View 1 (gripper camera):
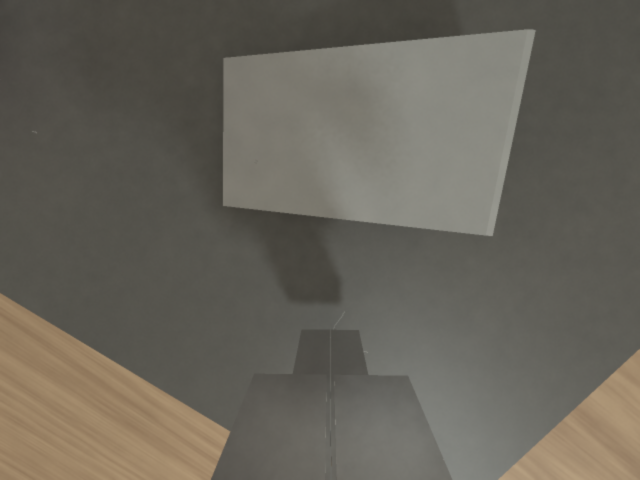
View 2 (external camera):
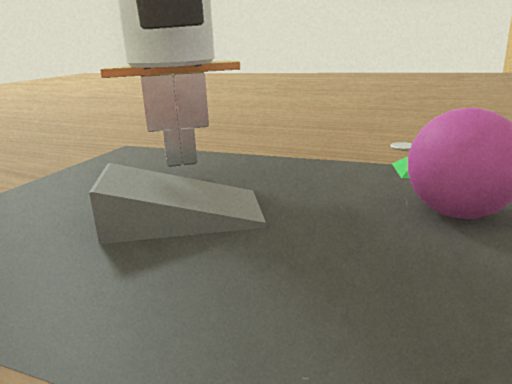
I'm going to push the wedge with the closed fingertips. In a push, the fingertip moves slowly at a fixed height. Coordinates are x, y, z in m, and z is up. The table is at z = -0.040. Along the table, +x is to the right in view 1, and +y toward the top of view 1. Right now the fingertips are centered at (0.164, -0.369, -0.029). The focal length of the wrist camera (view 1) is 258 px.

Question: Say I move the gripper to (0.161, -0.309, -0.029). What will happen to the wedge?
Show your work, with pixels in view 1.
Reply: The push goes from (330, 338) to (323, 187).
In view 1, it goes mostly up.
The center of mass is at (378, 143).
The push's line passes left of the center of mass.
Pushing up, left of the center of mass, turns it clockwise.
Answer: It slides, and turns clockwise by about 10° (seen from above).
